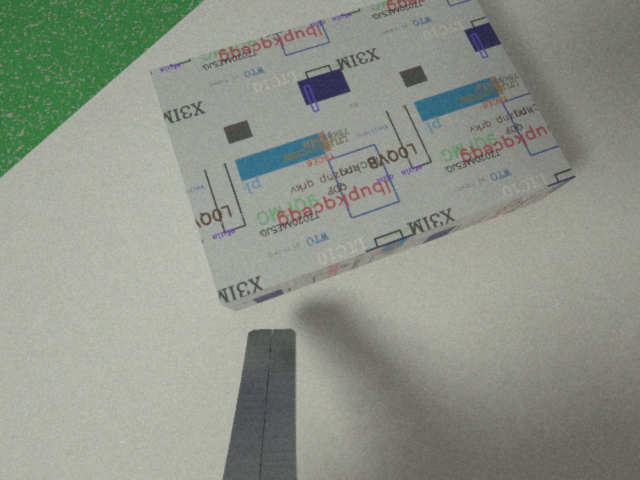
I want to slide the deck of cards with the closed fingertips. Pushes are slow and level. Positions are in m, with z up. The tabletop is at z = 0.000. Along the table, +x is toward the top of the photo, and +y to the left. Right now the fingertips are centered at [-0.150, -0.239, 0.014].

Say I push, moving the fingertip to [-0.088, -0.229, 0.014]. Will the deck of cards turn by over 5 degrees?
Yes

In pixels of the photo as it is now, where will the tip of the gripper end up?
[244, 114]

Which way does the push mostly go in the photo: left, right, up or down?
up
